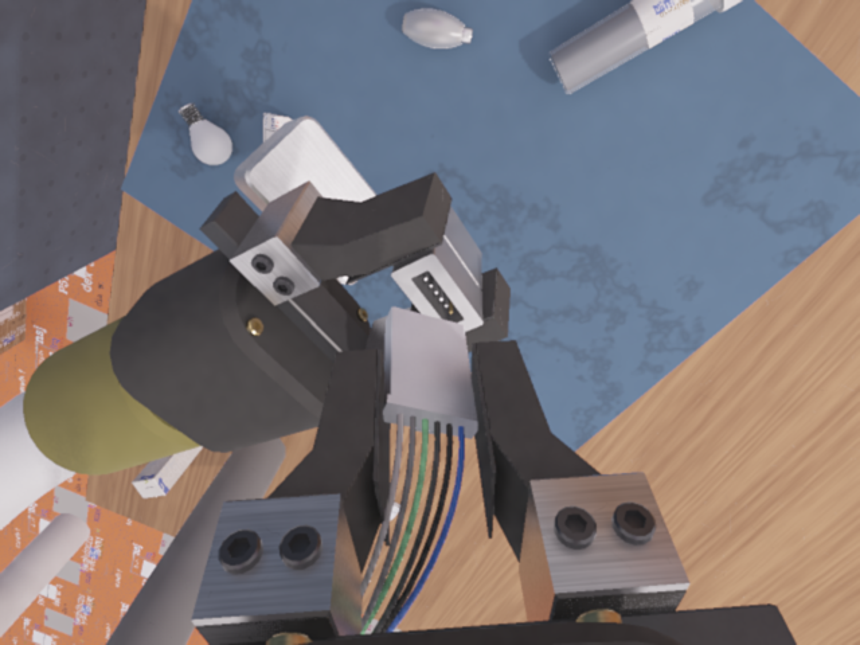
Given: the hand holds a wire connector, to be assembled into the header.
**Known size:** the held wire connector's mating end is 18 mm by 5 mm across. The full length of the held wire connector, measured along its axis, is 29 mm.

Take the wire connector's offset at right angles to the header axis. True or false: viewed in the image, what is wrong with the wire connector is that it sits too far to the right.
False
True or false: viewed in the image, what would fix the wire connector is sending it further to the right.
True
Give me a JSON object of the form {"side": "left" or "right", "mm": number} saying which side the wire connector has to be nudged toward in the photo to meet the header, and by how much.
{"side": "right", "mm": 2.8}
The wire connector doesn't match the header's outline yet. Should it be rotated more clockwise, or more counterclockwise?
It should be rotated more clockwise.
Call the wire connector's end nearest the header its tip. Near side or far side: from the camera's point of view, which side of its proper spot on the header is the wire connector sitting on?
Near side
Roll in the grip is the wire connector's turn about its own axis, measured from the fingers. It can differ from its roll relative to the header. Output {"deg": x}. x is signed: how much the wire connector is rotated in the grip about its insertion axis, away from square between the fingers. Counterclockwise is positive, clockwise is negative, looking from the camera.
{"deg": -23}
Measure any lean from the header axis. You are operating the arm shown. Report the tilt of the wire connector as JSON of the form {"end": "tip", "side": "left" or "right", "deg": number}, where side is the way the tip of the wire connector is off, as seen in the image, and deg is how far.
{"end": "tip", "side": "left", "deg": 6}
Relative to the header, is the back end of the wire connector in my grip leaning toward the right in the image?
Yes
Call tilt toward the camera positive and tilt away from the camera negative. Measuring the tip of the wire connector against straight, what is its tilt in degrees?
-2°
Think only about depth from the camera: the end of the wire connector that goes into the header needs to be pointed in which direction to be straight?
Toward the camera
